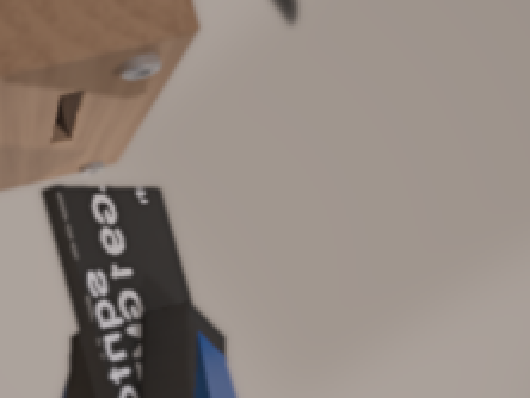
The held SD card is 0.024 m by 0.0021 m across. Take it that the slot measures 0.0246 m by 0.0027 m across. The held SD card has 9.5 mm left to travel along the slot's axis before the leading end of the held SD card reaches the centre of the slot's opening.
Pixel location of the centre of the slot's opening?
(66, 120)
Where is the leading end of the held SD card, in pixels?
(106, 187)
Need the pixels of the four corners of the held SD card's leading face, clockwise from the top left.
(39, 189), (54, 183), (160, 186), (147, 191)
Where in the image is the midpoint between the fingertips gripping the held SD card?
(147, 333)
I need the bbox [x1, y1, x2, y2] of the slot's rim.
[51, 90, 85, 144]
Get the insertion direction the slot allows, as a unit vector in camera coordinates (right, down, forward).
[-0.26, -0.97, 0.02]
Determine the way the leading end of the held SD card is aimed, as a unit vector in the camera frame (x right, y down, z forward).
[-0.27, -0.96, 0.06]
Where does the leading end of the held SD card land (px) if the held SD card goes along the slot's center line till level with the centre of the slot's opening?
(85, 111)
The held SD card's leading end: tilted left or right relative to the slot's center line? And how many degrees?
0°
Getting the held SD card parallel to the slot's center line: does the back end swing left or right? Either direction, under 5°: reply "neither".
neither
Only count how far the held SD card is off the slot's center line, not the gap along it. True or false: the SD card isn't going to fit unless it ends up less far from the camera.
False
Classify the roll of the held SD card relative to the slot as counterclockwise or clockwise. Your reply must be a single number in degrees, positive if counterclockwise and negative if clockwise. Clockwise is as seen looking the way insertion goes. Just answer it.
38
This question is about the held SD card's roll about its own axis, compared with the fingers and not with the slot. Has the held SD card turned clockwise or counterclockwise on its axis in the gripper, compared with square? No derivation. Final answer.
Counterclockwise
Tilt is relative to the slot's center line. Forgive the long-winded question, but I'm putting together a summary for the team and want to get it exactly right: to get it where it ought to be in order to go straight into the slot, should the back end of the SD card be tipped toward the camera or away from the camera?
Away
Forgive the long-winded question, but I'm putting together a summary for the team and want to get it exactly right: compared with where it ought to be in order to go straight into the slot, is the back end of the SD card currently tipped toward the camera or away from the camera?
Toward
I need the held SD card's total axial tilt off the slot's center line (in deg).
2
